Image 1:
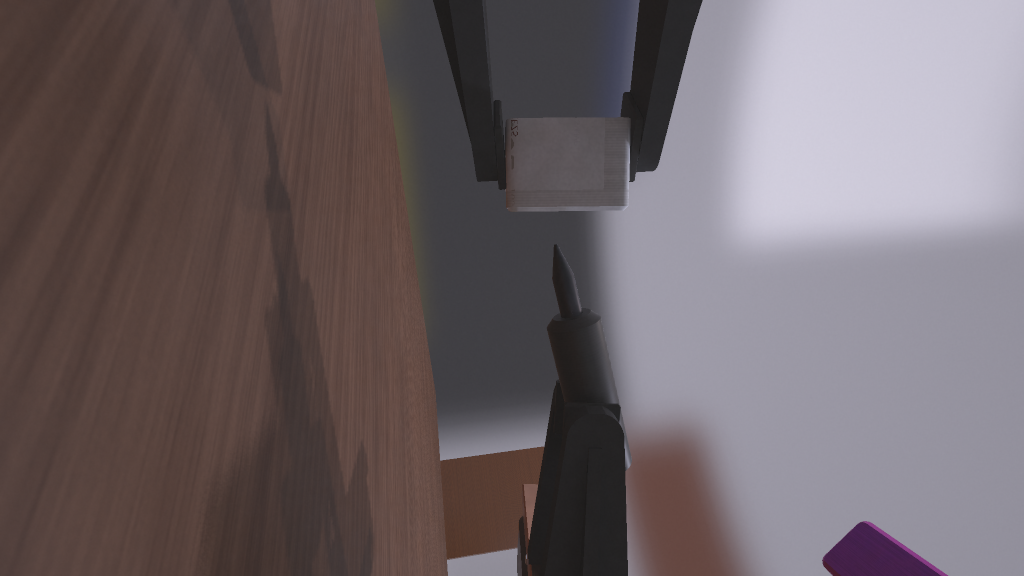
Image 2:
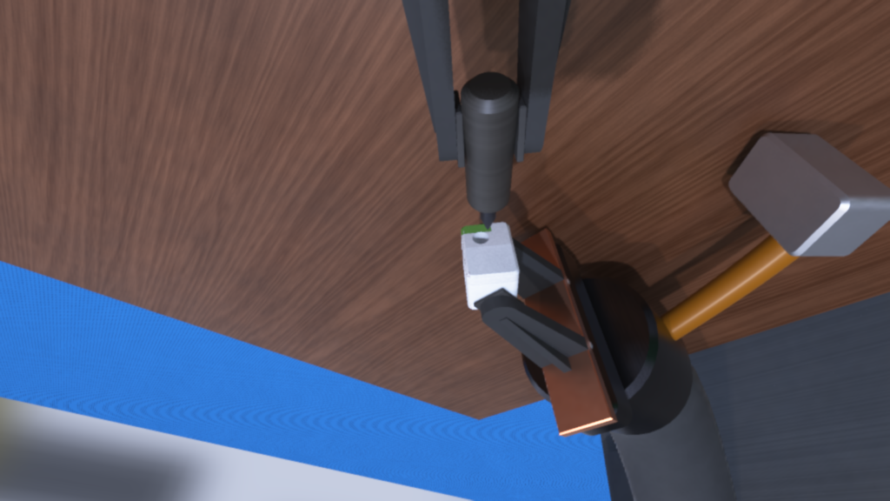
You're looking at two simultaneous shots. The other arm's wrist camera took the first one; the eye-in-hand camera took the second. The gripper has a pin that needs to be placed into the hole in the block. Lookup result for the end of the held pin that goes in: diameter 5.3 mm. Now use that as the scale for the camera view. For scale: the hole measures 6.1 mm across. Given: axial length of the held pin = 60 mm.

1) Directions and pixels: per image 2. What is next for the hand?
Tilt the pin's tail end 13° to the far side, pivoting on its tip. Shift the pin 2.6 mm left and 3.1 mm to the far side. Then slide it straight in.
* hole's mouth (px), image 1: (540, 211)
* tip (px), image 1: (555, 244)
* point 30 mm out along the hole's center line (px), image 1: (540, 334)
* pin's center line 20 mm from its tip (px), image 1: (573, 324)
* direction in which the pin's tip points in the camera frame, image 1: [-0.24, -0.95, -0.19]
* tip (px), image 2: (487, 228)
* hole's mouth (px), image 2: (480, 237)
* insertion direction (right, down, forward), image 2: [0.08, 0.67, 0.74]
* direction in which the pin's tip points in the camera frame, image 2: [0.08, 0.48, 0.87]
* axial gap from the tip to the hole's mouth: 7.7 mm
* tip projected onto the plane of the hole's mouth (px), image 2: (487, 243)
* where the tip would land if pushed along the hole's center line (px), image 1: (555, 211)
